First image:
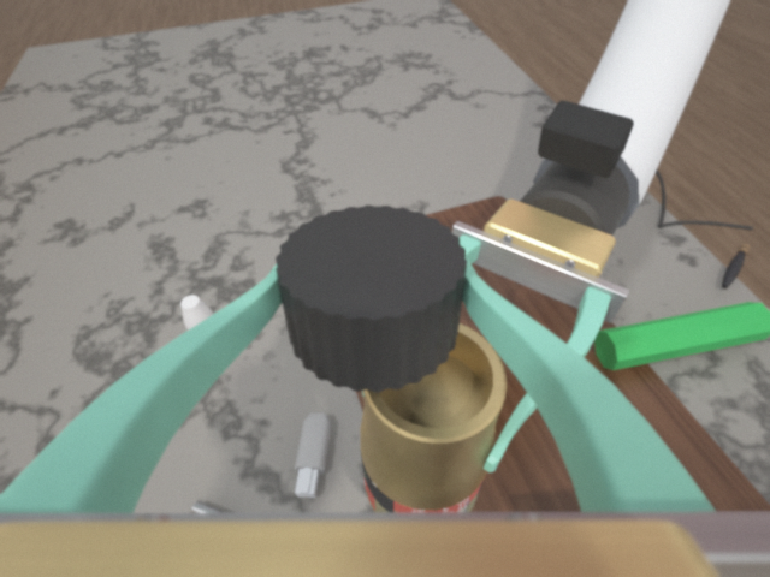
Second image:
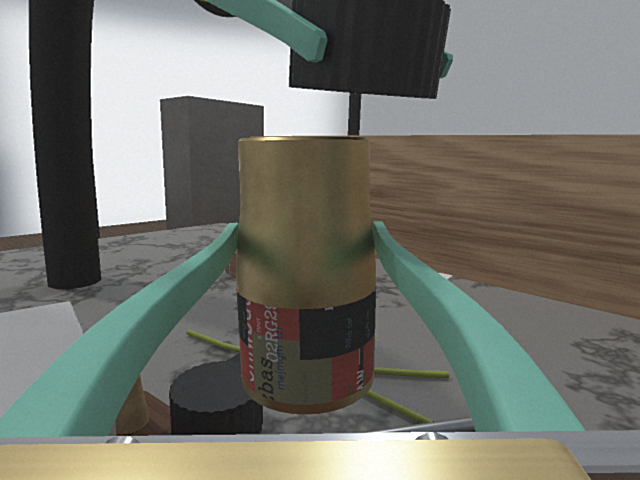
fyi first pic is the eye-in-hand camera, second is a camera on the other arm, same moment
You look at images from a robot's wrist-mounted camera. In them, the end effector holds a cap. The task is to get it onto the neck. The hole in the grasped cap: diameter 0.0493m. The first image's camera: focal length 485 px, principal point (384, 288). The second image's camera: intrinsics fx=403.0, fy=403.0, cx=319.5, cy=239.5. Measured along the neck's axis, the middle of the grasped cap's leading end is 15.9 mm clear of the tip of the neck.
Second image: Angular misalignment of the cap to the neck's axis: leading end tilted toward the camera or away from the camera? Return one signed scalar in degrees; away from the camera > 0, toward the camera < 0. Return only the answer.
7
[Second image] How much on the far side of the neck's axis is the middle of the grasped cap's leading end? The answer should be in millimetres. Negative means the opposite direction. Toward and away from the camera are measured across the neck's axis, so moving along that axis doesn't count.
4.8
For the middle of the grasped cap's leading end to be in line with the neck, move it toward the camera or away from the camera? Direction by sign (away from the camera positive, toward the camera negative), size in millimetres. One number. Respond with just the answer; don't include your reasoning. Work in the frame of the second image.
-4.8
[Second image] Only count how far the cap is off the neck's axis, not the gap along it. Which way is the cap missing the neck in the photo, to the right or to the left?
It's missing it to the right.
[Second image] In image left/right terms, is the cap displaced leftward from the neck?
No
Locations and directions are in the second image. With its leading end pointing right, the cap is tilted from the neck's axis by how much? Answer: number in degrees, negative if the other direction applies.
-5
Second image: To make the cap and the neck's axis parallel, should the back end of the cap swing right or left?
Left
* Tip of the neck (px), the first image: (434, 372)
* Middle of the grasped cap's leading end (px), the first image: (373, 324)
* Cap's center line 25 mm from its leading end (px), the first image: (371, 262)
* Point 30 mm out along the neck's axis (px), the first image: (441, 317)
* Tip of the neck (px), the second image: (304, 138)
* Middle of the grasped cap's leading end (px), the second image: (361, 93)
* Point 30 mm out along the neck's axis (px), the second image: (302, 49)
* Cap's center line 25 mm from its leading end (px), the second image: (369, 16)
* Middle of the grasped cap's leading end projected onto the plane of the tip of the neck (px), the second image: (360, 138)
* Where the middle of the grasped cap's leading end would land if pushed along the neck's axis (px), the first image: (375, 352)
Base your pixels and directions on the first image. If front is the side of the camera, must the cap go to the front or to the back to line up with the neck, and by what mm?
To the front, 7.1 mm.
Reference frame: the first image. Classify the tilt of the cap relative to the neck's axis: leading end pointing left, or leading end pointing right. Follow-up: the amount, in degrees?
0°
